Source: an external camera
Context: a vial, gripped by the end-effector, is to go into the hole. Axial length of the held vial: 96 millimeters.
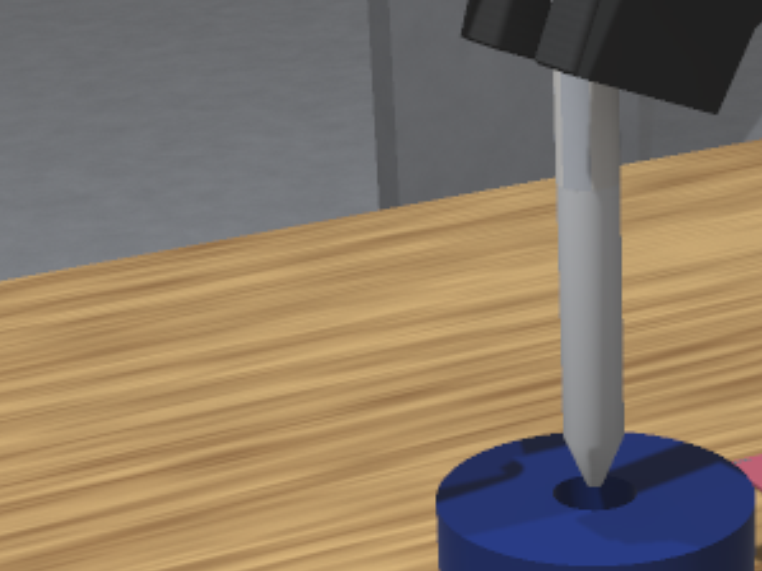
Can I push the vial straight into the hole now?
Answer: Yes. It's lined up and straight, so guide it straight in.

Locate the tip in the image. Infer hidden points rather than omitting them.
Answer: (594, 484)

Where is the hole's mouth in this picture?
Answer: (594, 492)

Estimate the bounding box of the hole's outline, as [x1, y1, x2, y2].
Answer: [553, 475, 636, 510]

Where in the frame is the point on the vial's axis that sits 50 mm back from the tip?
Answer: (587, 163)

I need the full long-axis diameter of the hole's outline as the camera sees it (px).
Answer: 84 px

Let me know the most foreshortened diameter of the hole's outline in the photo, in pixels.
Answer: 35 px

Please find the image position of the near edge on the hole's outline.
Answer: (595, 510)

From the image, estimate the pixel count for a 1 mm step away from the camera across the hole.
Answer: 2.8

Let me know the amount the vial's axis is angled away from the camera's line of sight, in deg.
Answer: 66 deg

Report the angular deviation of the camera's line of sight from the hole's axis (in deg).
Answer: 65 deg

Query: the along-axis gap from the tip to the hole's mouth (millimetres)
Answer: 1.4 mm

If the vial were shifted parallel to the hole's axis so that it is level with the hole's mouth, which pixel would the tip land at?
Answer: (594, 492)

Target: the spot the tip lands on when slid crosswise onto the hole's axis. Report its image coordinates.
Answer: (594, 483)

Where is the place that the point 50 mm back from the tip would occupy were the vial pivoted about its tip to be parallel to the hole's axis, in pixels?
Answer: (589, 163)

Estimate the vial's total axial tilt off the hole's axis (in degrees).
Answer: 0 deg
